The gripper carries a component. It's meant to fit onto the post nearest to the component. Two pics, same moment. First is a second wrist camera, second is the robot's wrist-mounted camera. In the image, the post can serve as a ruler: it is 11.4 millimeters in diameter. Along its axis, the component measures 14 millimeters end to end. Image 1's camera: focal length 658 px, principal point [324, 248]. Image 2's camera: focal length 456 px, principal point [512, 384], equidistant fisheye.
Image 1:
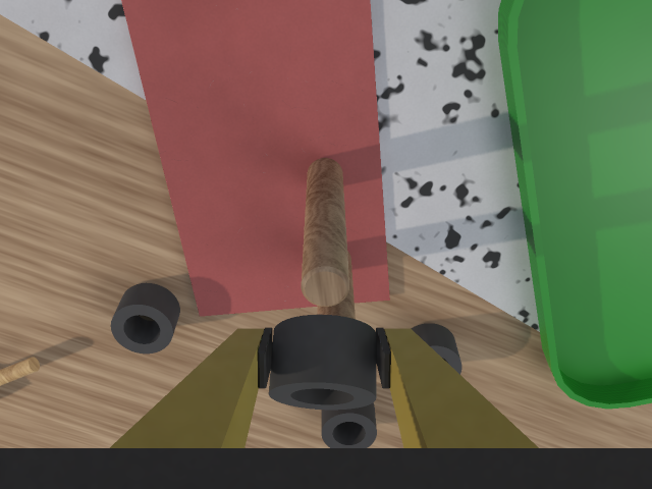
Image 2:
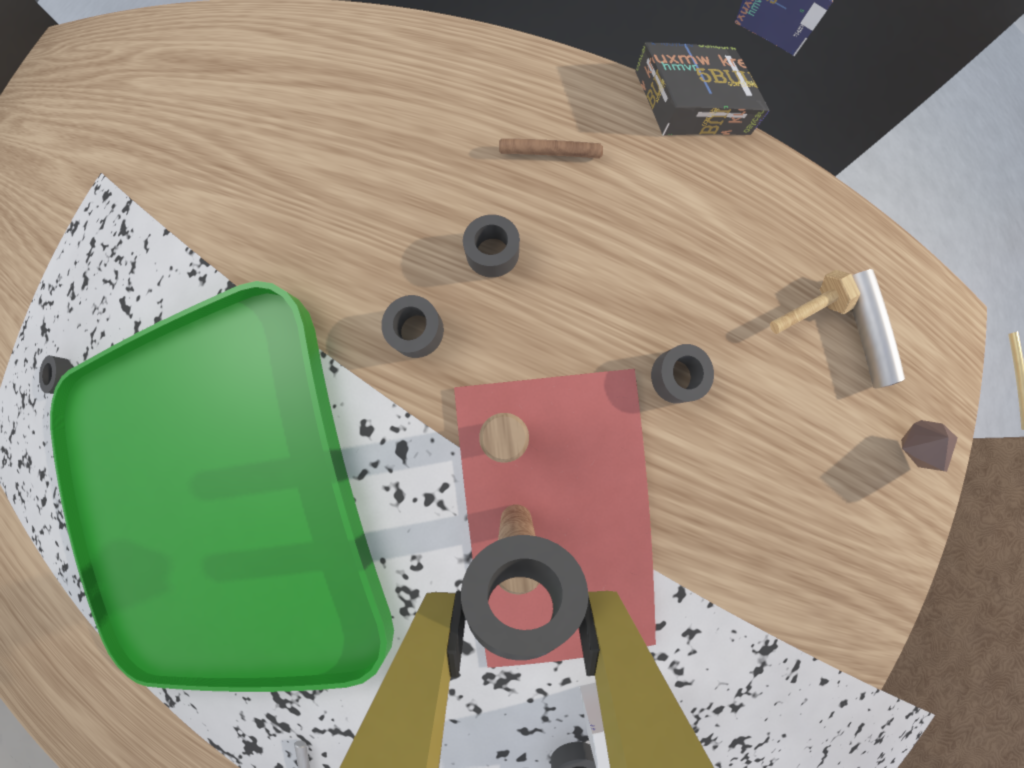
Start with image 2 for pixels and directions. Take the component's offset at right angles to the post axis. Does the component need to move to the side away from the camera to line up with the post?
No
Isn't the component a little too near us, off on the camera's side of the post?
No
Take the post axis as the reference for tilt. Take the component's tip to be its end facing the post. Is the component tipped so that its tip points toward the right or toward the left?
Its tip points toward the left.
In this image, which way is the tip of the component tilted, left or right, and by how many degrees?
Left, 4 degrees
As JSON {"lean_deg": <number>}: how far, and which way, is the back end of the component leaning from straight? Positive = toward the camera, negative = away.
{"lean_deg": 33}
